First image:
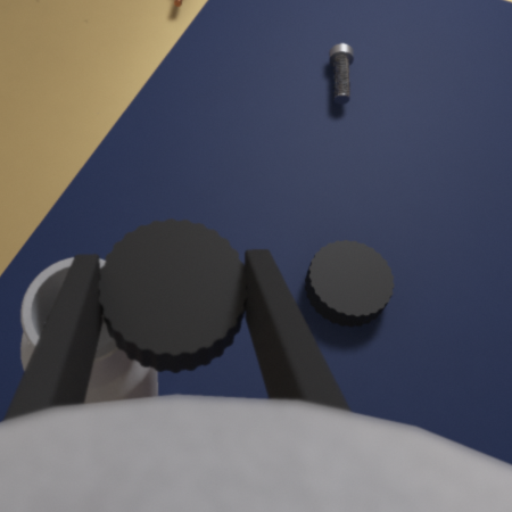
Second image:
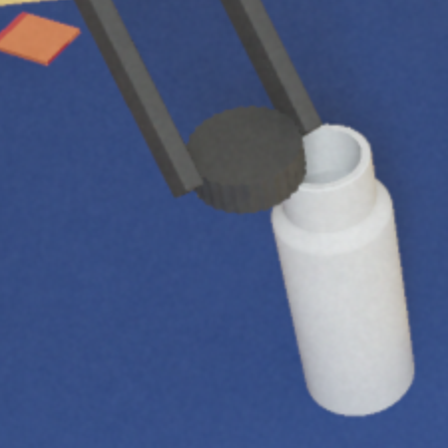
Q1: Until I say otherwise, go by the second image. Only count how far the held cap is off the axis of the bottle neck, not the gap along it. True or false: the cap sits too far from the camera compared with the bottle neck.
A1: False
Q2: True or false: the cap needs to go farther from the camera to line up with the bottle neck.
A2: True
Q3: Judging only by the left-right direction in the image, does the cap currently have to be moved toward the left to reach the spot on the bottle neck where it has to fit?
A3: No
